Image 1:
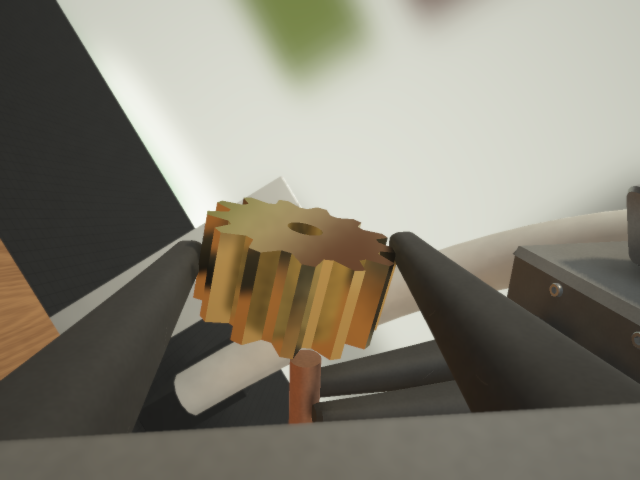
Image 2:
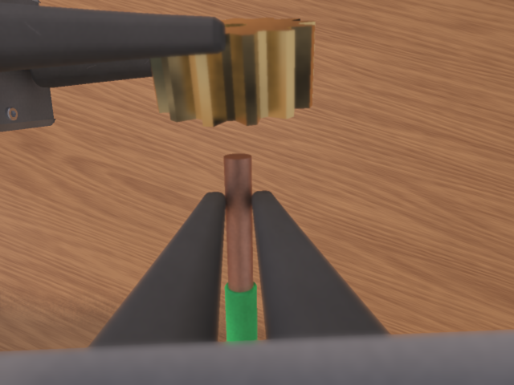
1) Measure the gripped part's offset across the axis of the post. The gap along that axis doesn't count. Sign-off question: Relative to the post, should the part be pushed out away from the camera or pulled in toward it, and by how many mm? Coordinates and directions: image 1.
Out away from the camera, 1.2 mm
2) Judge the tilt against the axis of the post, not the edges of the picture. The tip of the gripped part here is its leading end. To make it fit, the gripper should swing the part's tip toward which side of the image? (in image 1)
Right
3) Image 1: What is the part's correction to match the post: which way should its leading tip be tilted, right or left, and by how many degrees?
Right, 11 degrees
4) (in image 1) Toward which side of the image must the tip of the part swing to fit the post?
Right
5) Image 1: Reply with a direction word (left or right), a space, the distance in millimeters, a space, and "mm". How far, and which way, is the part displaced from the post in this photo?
left 5.2 mm
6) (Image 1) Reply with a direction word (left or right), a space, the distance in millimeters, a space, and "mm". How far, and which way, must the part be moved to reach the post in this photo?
right 5.2 mm
